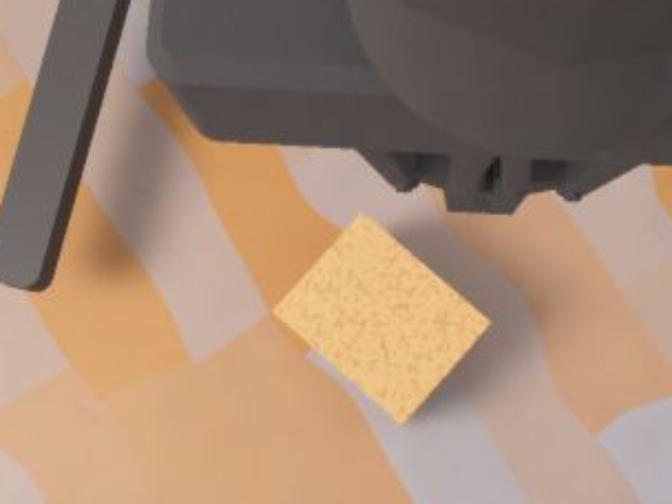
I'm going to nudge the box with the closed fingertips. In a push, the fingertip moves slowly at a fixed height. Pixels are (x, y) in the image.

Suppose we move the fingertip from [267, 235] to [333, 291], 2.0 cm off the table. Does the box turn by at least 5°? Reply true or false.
false
